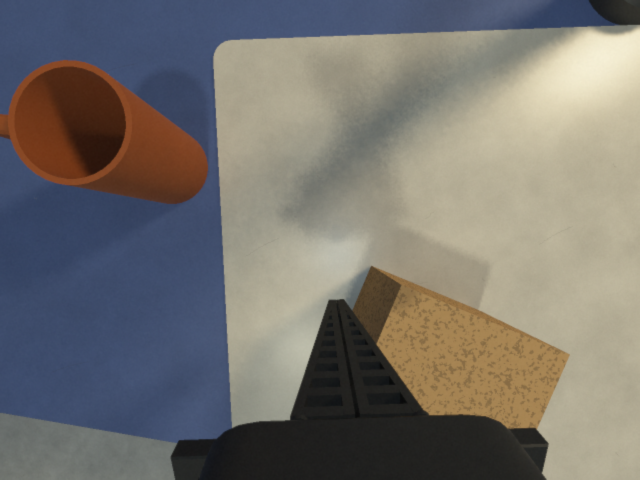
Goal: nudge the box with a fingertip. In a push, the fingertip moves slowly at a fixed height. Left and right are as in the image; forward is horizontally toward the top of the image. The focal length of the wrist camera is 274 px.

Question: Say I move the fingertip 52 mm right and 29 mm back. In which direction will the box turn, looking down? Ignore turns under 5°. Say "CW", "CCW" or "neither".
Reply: neither

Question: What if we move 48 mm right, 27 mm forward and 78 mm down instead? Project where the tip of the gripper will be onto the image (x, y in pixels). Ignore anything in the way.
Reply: (383, 253)

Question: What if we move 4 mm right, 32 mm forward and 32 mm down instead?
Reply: (339, 251)

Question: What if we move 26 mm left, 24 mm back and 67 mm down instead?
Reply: (301, 311)

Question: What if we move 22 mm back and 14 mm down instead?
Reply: (335, 331)

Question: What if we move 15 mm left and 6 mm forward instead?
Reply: (312, 296)

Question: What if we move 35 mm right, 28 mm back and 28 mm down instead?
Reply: (381, 332)

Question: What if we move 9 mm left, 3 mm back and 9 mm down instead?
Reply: (321, 306)

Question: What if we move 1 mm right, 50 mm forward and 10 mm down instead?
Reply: (337, 227)
